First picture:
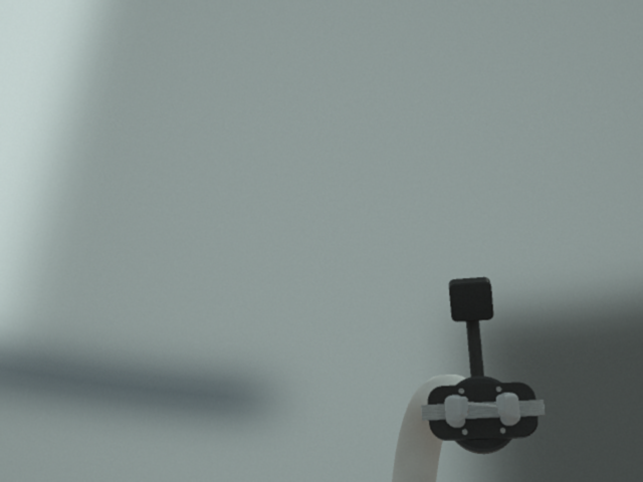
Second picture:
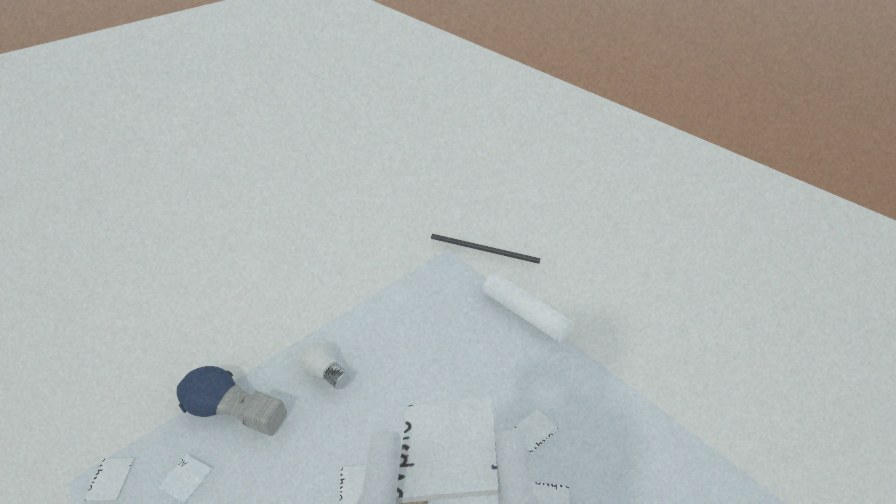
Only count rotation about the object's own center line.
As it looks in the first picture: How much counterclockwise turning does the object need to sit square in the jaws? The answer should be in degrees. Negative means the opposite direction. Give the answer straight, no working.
8
